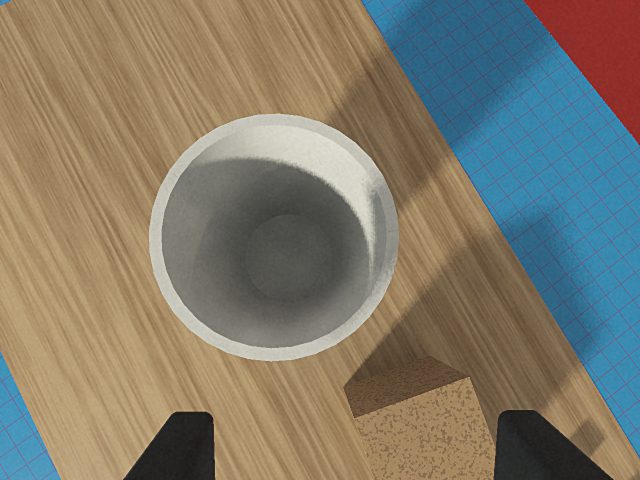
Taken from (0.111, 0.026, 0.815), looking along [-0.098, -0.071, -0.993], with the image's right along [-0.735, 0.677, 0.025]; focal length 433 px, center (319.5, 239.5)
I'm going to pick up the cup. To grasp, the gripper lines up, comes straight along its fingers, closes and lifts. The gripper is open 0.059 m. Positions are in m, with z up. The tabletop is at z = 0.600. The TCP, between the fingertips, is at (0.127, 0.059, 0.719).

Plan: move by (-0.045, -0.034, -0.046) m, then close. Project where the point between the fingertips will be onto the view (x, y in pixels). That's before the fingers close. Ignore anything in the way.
(371, 230)

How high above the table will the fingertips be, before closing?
0.073 m

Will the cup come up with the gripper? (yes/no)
yes
